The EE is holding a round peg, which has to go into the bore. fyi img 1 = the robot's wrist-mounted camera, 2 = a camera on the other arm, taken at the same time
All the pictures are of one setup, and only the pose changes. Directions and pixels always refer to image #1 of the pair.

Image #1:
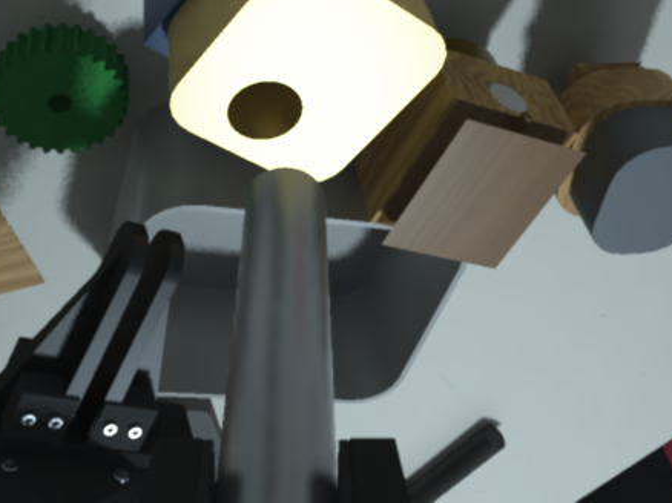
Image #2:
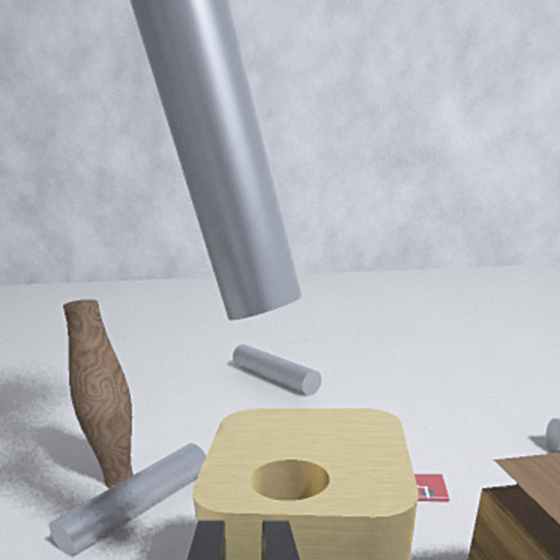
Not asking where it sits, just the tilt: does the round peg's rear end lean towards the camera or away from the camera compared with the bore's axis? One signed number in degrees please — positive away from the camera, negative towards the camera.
-13

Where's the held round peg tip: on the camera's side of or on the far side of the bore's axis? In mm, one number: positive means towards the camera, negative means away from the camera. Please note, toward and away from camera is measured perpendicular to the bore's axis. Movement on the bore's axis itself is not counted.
8.9
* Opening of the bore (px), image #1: (265, 111)
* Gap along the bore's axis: 44.4 mm

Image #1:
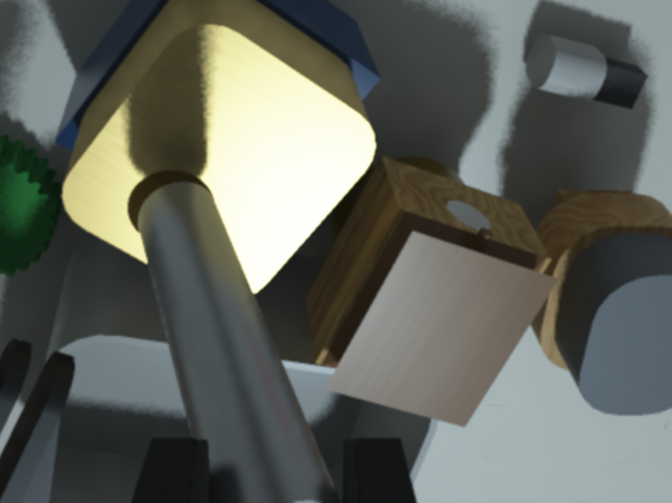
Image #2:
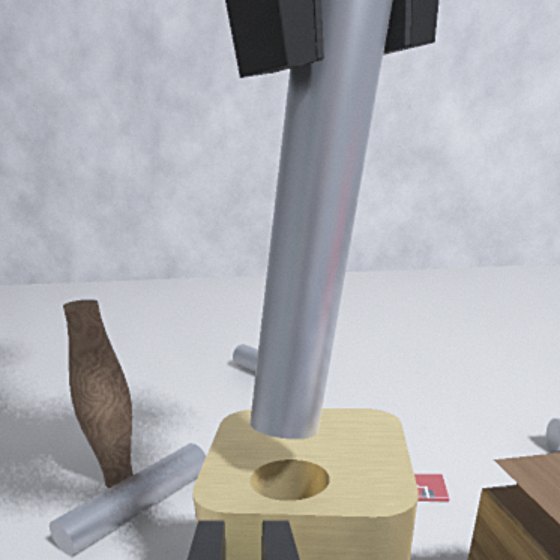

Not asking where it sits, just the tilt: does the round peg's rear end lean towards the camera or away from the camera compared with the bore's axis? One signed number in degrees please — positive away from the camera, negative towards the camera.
-2

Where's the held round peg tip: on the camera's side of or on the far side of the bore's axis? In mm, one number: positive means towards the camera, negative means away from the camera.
5.9
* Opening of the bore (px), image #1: (171, 208)
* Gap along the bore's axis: 12.9 mm

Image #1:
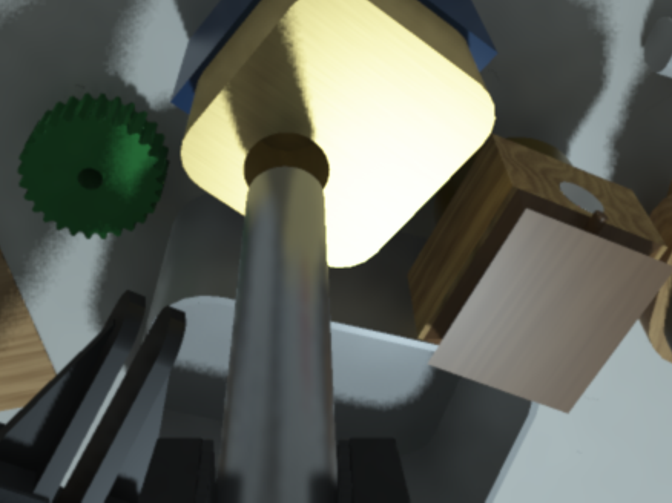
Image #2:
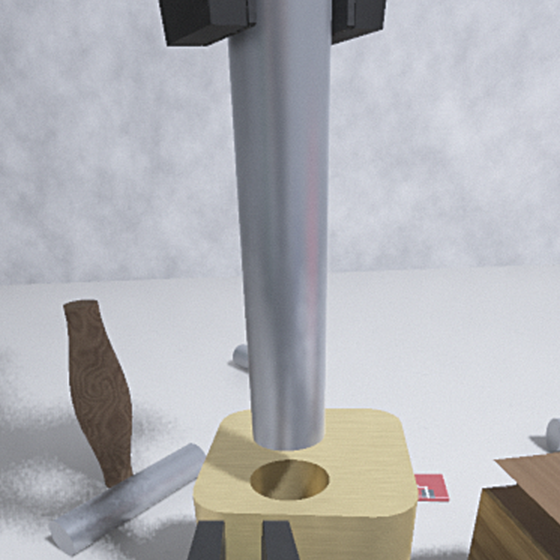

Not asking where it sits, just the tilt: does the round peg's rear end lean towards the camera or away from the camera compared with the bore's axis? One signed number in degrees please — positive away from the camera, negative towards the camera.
0

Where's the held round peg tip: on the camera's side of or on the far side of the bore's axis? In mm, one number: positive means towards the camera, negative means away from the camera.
0.0
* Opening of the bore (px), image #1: (286, 170)
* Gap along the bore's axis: 13.7 mm

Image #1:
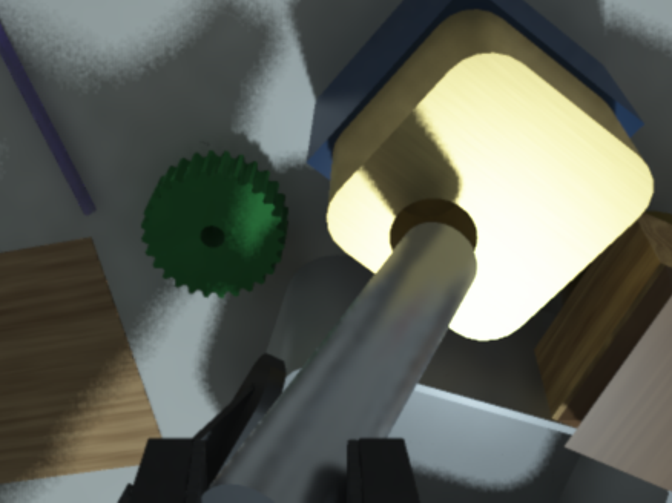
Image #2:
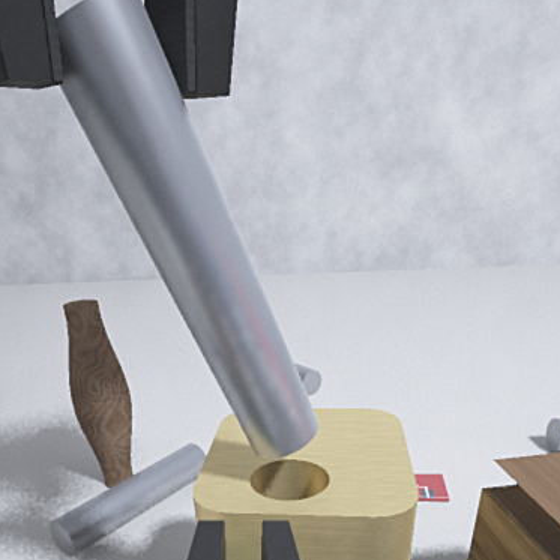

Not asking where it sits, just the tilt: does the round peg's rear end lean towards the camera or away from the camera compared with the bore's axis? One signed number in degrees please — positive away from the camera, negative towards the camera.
-8

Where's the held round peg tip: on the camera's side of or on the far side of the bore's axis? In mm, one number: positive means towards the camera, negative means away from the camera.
1.7
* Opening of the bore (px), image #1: (433, 237)
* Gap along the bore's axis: 12.7 mm

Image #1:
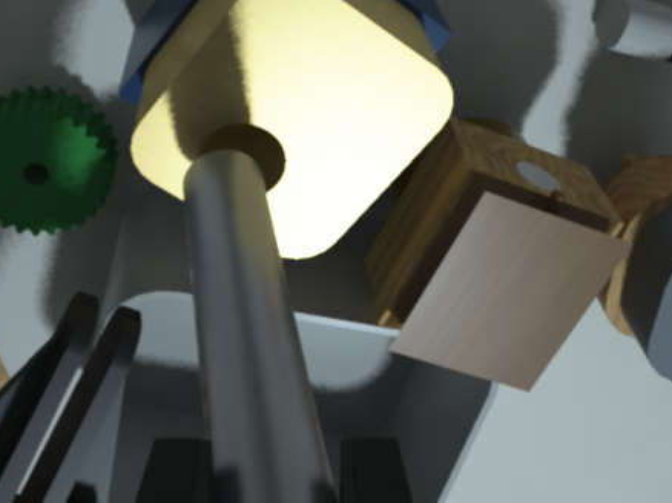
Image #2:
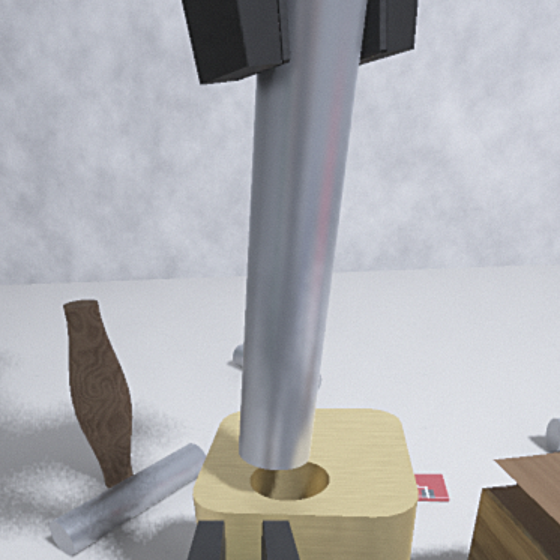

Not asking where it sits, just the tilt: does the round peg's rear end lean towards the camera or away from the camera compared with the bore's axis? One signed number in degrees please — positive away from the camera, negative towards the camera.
2

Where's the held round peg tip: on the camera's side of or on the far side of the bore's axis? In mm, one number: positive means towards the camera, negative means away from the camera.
0.2
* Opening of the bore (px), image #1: (241, 162)
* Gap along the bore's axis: 9.4 mm

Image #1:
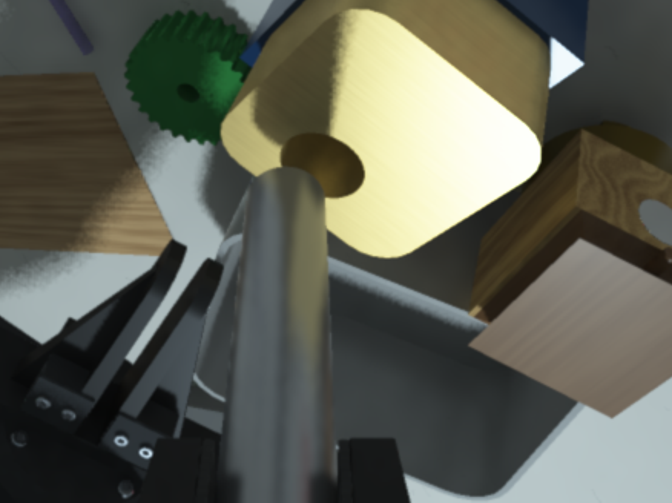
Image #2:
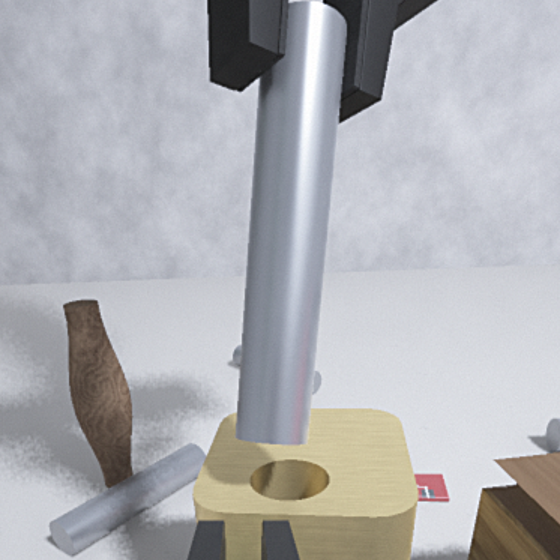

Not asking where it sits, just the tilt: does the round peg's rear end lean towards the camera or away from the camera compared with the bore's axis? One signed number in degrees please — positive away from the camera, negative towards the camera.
-18
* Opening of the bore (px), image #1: (321, 166)
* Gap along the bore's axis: 13.5 mm
